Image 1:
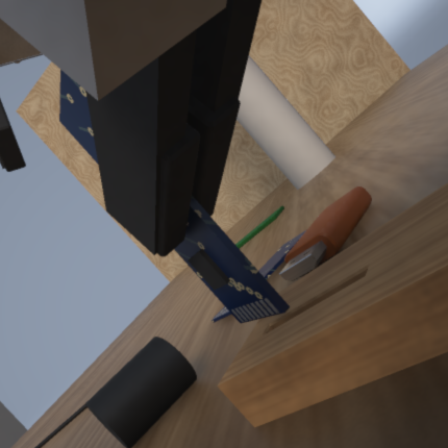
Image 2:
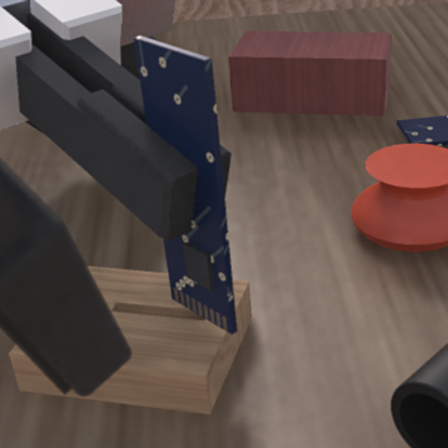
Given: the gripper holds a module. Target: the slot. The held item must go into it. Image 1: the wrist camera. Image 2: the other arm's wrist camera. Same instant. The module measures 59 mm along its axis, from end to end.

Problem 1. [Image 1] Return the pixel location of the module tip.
(263, 316)

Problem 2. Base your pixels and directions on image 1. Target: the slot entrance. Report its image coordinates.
(310, 303)

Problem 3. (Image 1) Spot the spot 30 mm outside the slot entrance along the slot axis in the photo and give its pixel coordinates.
(199, 176)

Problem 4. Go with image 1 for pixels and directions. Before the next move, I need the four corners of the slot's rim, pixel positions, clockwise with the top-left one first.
(269, 324), (366, 266), (363, 276), (263, 334)

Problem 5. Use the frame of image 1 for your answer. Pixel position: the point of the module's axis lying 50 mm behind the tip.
(93, 125)

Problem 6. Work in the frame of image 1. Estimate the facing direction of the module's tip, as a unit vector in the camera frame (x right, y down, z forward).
[0.67, 0.74, 0.06]

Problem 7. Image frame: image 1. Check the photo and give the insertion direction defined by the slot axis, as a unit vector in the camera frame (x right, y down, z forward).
[0.67, 0.74, 0.06]

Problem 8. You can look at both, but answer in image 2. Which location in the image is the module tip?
(203, 315)

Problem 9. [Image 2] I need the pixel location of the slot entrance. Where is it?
(159, 309)

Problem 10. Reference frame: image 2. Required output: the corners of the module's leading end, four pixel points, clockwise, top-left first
(171, 299), (177, 296), (237, 332), (232, 335)

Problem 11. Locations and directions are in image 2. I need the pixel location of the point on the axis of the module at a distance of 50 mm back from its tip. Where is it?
(177, 95)

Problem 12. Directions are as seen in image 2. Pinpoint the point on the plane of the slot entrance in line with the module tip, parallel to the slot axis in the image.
(204, 322)

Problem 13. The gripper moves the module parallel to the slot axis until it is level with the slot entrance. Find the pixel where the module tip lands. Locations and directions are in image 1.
(268, 323)

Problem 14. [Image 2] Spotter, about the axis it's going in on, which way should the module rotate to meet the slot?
Counterclockwise

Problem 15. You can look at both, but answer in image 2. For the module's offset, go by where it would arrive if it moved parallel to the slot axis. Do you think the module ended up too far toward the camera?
Yes

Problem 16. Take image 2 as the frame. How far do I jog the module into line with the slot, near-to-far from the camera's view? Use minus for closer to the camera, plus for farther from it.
+7.0 mm

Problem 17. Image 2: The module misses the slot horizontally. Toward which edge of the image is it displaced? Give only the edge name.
right

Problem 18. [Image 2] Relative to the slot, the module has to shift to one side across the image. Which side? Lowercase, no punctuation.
left
